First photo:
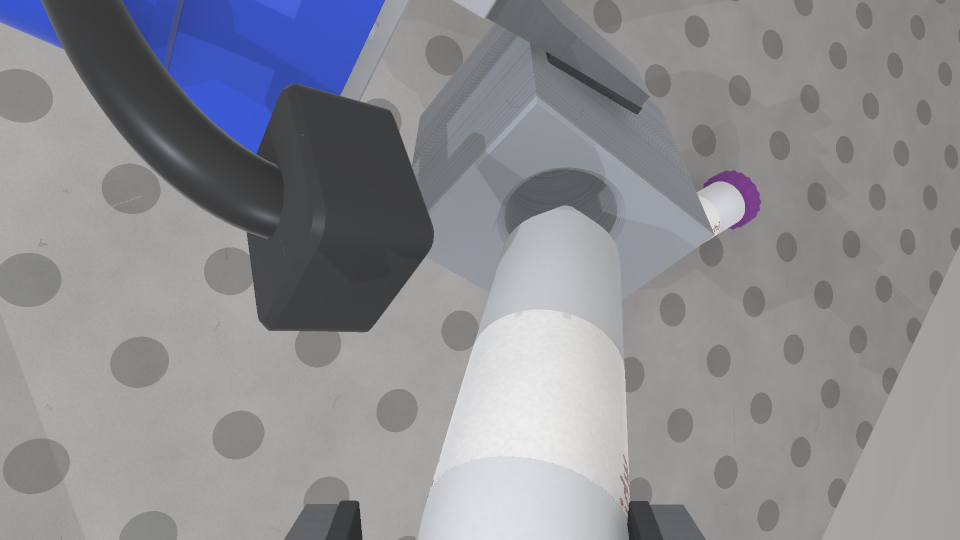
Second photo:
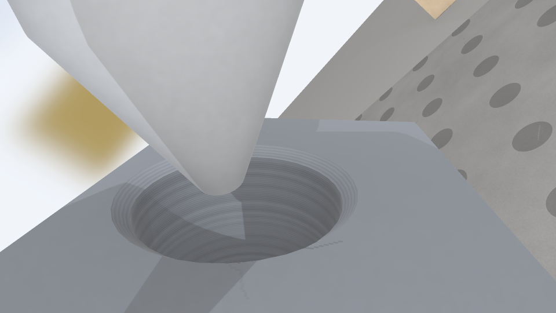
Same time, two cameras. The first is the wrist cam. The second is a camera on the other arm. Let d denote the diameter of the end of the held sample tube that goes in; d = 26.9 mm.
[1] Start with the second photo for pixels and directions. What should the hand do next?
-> Tilt the held sample tube's tail end 7 degrees right and 14 degrees away from the camera, pivoting on its tip. Shift the held sample tube 2.4 mm right. Then push it straight in.
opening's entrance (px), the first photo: [561, 221]
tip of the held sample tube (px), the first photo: [566, 217]
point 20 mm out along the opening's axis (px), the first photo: [568, 274]
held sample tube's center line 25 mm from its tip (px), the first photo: [559, 266]
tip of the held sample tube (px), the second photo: [221, 179]
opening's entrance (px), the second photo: [238, 184]
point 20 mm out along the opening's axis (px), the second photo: [230, 40]
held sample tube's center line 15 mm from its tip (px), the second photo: [196, 83]
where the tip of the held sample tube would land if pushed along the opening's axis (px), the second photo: [221, 185]
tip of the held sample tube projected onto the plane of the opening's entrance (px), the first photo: [565, 214]
